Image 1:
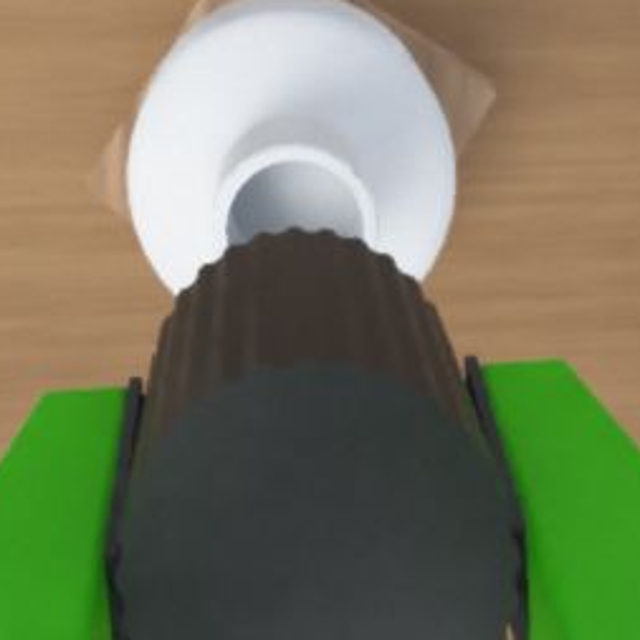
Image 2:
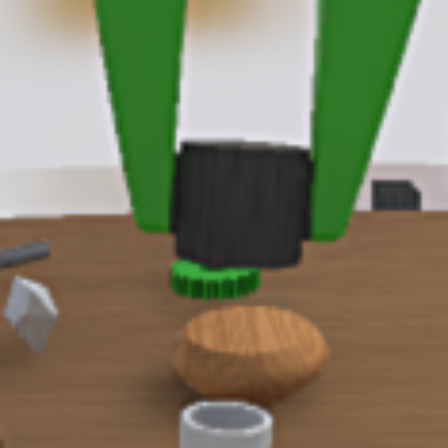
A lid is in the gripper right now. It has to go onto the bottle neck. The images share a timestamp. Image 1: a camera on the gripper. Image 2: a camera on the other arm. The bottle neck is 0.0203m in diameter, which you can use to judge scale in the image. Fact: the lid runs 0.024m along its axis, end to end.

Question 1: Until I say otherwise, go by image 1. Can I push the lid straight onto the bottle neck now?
Yes. It's lined up and straight, so guide it straight on.
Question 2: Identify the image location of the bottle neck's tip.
(295, 231)
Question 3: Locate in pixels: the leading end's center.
(303, 384)
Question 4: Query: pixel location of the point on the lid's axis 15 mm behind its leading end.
(311, 488)
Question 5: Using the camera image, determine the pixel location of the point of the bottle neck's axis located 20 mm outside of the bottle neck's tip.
(299, 305)
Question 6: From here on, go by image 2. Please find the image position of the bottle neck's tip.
(226, 416)
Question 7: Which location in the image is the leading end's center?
(237, 257)
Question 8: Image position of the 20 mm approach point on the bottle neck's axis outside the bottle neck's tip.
(232, 329)
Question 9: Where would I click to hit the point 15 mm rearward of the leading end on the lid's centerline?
(242, 186)
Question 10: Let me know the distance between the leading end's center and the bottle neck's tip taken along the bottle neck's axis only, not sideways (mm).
35.7
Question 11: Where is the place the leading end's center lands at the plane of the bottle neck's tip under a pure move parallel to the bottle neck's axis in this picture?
(227, 416)
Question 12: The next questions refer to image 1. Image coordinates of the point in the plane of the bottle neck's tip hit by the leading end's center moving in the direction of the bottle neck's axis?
(293, 231)
